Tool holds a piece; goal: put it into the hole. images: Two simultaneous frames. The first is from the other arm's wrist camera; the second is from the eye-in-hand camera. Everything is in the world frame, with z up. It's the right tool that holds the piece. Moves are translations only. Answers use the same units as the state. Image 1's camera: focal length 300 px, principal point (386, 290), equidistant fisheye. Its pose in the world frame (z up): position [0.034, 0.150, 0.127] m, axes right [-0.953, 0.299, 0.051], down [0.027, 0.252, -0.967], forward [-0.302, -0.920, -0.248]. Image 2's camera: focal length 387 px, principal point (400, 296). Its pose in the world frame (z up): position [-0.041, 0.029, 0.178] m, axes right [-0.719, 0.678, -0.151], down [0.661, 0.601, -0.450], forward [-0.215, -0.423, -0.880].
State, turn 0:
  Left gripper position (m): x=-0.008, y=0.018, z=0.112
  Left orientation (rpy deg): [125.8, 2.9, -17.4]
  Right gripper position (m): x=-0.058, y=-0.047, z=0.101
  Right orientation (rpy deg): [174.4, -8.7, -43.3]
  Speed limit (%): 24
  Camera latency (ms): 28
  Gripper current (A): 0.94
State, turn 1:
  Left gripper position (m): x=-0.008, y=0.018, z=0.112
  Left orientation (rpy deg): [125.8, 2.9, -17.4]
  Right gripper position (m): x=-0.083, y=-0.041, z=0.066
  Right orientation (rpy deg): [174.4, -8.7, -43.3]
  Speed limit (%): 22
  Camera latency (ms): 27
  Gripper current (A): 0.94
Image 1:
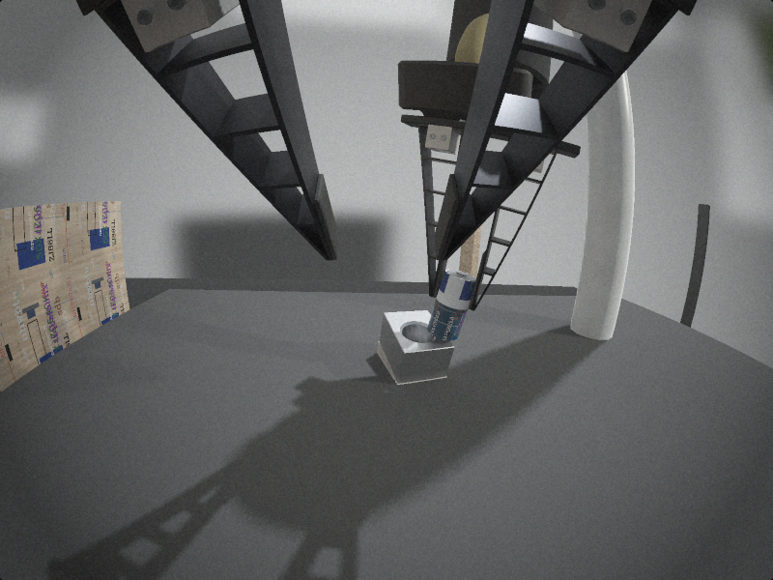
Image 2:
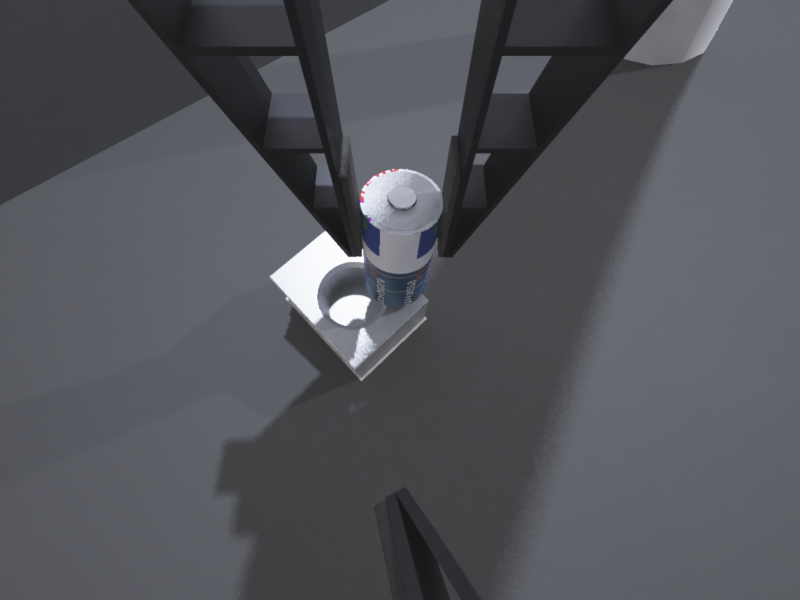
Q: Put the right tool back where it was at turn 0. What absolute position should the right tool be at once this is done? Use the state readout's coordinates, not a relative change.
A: x=-0.058, y=-0.047, z=0.101

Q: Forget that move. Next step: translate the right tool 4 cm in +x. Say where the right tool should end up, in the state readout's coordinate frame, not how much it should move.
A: x=-0.043, y=-0.041, z=0.066
